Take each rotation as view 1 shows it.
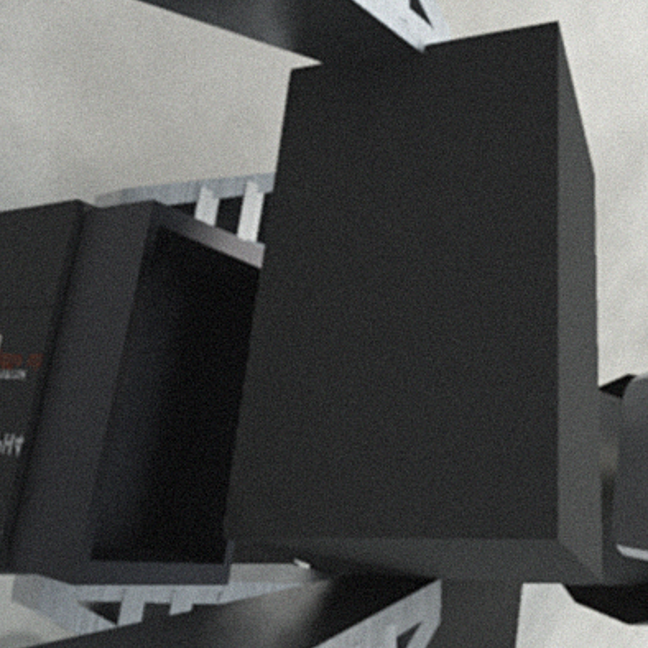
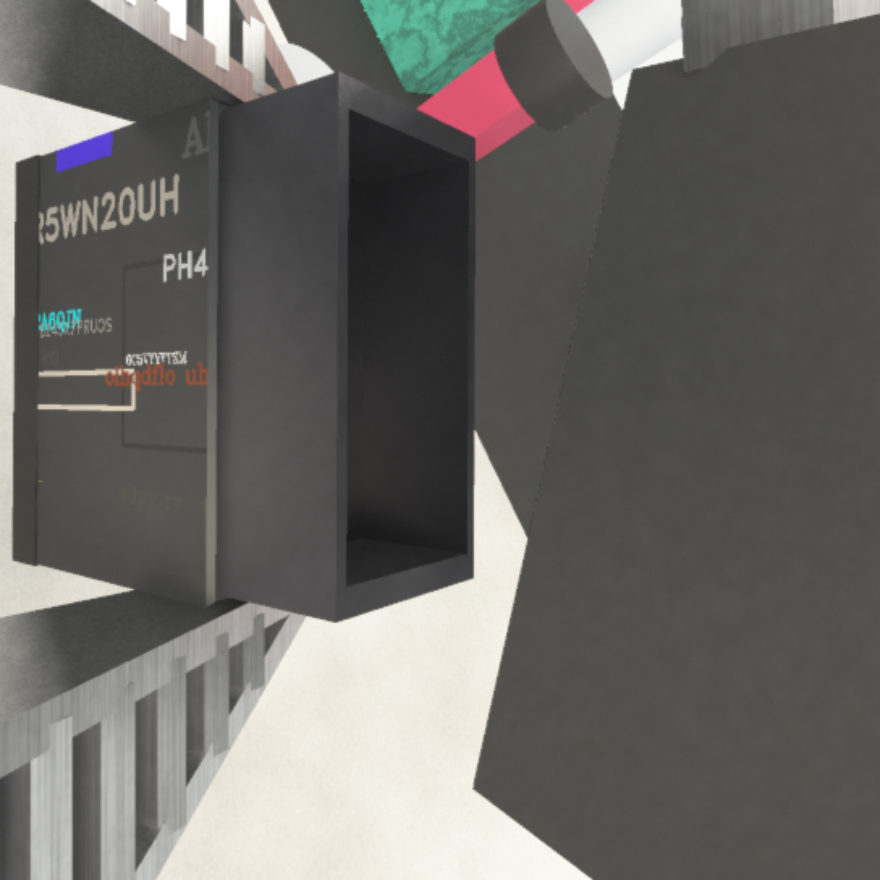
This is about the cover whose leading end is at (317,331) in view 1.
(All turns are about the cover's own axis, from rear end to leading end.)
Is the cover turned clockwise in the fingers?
Yes
